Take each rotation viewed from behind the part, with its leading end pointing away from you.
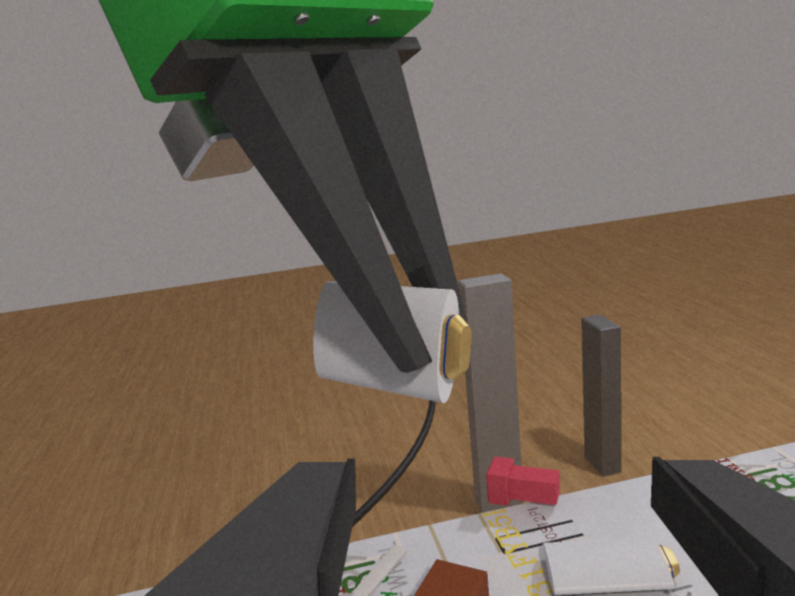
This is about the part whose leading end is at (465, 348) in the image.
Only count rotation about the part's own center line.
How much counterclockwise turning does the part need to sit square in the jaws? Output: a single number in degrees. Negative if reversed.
-19
